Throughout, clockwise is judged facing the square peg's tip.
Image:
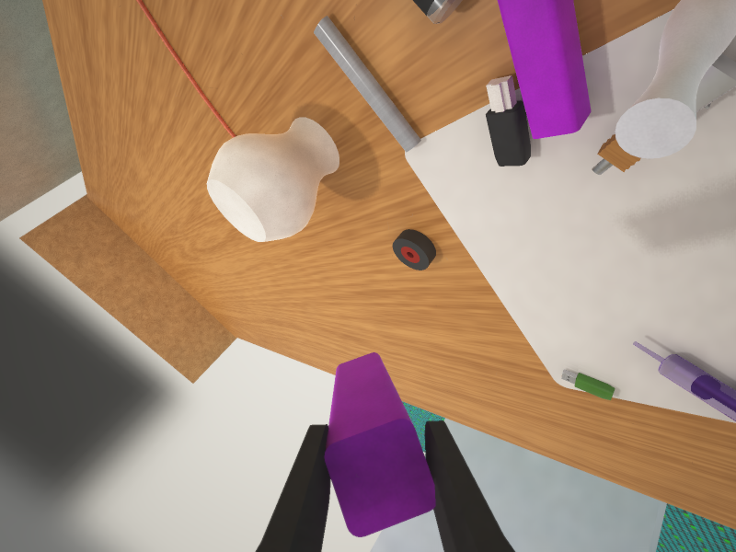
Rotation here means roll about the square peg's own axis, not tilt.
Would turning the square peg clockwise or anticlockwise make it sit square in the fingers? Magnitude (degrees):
Anticlockwise, 17 degrees

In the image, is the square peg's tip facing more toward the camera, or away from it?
Away

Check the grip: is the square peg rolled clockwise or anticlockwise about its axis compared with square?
Clockwise
